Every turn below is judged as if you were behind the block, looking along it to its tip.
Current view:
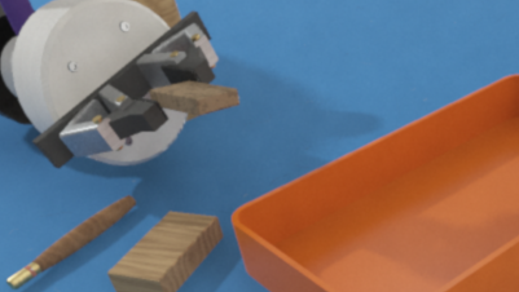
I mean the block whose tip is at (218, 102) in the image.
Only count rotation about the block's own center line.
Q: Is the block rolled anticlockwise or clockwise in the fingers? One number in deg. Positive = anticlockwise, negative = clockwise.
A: 23.7
